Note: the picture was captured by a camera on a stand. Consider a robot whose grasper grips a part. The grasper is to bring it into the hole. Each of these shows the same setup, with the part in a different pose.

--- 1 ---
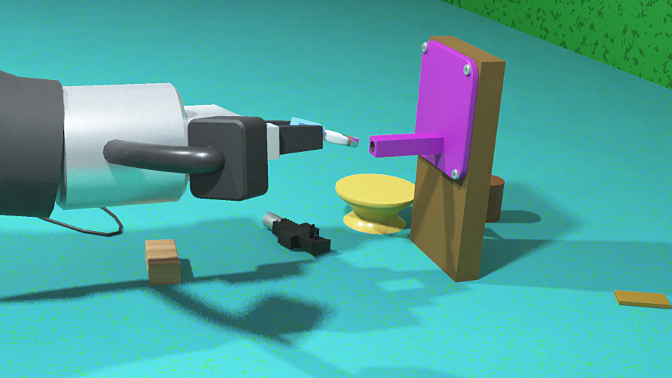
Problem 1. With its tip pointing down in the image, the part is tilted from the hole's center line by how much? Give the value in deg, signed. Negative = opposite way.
14.6
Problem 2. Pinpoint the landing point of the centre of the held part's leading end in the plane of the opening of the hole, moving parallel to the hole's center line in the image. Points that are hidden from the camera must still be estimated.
[370, 142]

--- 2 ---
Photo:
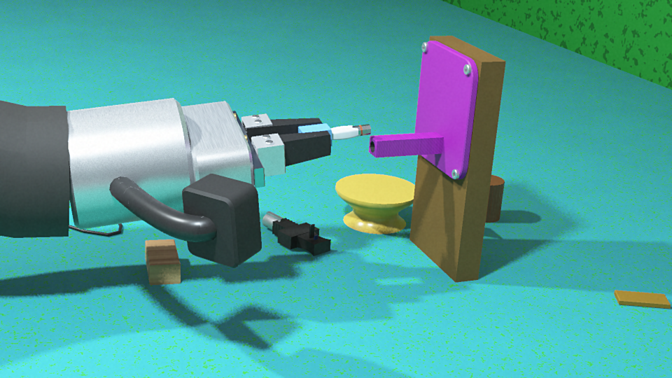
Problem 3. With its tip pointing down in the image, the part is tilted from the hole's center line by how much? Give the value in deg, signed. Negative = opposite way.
-4.4
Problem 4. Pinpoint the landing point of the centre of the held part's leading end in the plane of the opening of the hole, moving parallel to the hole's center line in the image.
[372, 129]

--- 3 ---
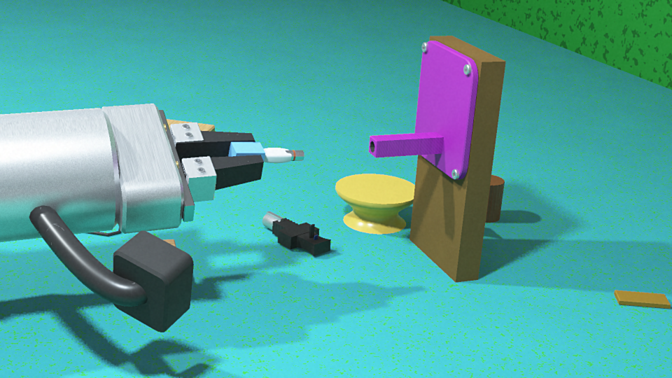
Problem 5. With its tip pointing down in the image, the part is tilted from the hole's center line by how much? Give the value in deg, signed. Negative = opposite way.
3.3
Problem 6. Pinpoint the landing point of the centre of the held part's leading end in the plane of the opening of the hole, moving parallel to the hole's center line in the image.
[375, 150]

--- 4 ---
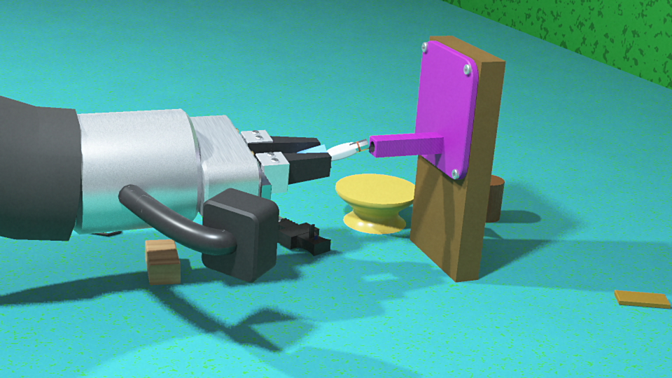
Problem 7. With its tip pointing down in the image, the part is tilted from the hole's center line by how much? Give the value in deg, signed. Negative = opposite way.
-13.9
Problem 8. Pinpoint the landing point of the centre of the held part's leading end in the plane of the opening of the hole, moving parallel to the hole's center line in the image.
[371, 143]

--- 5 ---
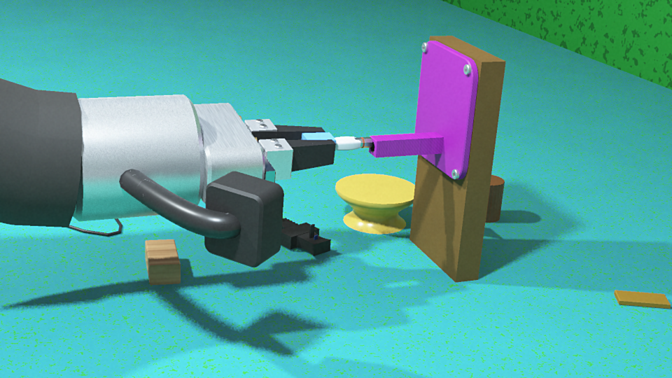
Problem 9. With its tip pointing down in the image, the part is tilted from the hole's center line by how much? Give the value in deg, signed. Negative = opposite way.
0.0
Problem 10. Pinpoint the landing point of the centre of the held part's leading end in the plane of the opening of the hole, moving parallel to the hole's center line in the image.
[371, 142]

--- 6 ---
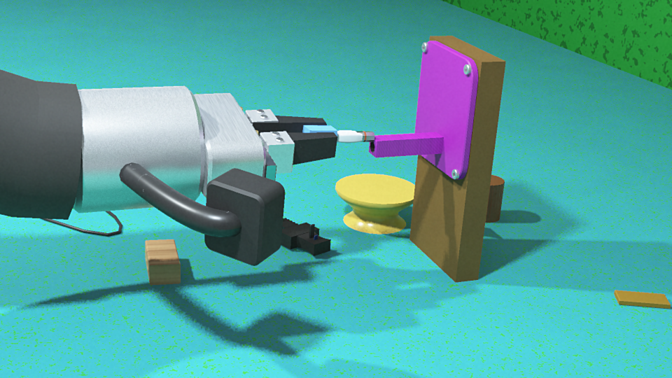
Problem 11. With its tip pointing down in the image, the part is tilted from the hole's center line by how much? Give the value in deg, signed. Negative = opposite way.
2.8
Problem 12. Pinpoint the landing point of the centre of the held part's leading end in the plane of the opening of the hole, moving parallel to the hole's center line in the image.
[373, 136]
